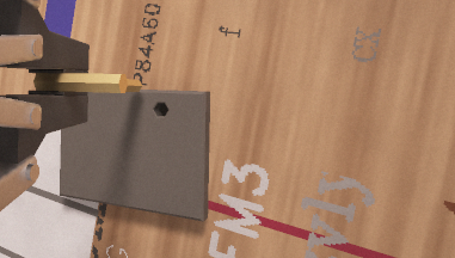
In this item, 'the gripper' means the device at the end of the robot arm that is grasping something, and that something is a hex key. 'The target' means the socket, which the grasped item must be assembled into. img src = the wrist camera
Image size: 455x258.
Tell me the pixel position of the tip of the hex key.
(136, 85)
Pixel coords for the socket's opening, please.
(160, 109)
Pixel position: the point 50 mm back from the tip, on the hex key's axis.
(83, 83)
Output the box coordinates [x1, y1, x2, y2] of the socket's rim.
[153, 103, 167, 116]
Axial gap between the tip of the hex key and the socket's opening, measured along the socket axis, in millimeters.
4.9 mm
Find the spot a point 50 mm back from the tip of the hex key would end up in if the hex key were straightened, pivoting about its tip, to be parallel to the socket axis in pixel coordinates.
(82, 84)
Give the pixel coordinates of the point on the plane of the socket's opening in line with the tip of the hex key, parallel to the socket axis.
(140, 85)
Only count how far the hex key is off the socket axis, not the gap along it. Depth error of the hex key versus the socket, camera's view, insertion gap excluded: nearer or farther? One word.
farther
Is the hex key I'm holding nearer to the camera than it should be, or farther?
It's farther than it should be.
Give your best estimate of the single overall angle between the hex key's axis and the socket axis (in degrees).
0.7°
